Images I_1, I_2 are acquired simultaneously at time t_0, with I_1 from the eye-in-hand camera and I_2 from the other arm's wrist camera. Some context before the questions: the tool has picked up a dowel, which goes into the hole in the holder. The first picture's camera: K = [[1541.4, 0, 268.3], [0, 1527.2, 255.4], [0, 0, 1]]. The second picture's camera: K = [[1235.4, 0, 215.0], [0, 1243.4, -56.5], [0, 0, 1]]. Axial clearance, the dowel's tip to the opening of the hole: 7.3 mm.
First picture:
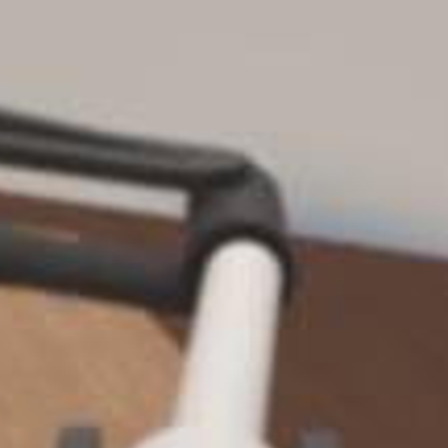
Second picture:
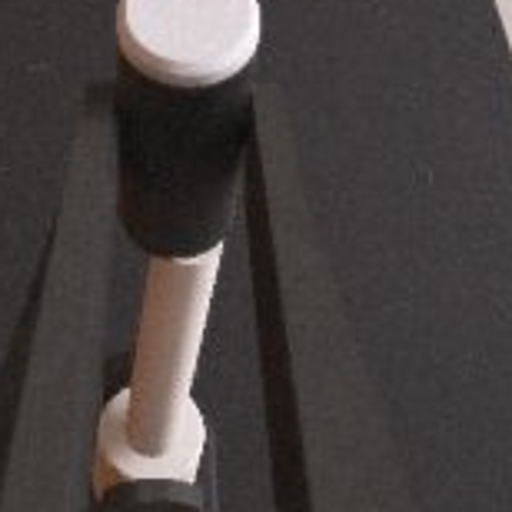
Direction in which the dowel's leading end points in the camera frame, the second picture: [0.12, -0.71, -0.69]
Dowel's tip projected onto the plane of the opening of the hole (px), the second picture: [192, 205]
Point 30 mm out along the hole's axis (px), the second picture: [169, 313]
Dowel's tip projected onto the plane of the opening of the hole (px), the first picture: [241, 260]
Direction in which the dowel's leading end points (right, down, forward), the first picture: [0.05, -0.35, 0.94]
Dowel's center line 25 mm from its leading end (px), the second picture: [170, 334]
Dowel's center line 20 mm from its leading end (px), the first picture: [231, 345]
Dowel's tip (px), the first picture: [243, 277]
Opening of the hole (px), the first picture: [240, 274]
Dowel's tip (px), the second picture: [189, 234]
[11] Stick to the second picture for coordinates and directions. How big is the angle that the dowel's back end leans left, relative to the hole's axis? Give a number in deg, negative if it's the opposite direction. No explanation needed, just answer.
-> 4
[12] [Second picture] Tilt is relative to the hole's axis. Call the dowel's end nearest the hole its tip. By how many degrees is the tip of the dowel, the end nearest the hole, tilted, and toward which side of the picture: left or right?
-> 4° to the right
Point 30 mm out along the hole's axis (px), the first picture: [247, 359]
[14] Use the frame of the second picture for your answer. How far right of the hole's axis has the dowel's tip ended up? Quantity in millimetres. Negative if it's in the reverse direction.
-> 2
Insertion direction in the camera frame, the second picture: [0.06, -0.65, -0.75]
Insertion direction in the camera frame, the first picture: [-0.04, -0.29, 0.96]
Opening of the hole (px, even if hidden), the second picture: [176, 205]
